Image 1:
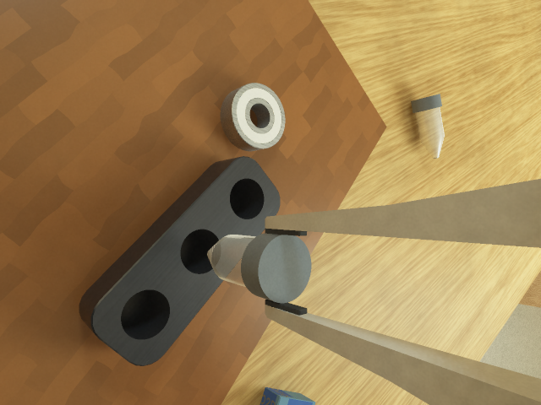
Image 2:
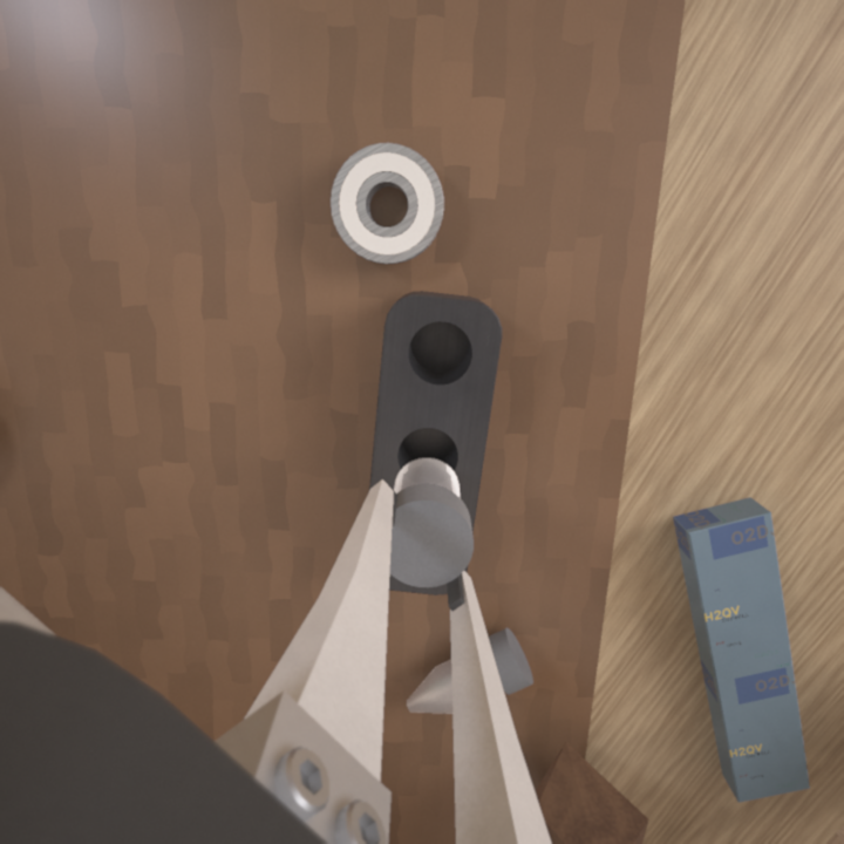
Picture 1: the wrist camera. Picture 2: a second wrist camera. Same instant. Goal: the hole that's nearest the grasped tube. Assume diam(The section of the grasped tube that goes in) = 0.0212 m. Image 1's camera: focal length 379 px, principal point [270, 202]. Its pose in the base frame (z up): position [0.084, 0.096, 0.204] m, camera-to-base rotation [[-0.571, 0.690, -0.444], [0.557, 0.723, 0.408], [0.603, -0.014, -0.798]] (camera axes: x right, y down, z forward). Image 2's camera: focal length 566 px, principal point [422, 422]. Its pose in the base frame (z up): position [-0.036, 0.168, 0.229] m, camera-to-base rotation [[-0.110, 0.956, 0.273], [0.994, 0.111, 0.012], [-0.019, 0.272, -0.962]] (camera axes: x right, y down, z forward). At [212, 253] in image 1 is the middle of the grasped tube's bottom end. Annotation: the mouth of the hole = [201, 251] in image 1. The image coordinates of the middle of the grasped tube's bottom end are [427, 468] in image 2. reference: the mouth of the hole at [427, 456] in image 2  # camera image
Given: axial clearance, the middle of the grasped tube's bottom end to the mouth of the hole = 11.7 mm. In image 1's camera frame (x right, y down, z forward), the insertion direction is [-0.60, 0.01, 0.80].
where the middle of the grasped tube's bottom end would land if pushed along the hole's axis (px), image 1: [201, 251]
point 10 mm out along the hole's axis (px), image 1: [210, 253]
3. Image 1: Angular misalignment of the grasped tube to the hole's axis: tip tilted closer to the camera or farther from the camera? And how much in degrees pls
0 degrees
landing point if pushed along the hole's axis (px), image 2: [427, 457]
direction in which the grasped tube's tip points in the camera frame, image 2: [0.02, -0.27, 0.96]
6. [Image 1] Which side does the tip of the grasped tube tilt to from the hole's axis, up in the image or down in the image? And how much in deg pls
0 degrees
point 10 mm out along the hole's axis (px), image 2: [427, 466]
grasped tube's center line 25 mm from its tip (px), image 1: [239, 259]
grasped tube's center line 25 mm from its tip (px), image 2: [426, 496]
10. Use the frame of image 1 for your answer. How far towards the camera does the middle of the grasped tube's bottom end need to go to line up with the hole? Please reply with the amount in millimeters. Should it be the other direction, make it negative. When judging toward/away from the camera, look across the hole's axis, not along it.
-0.2
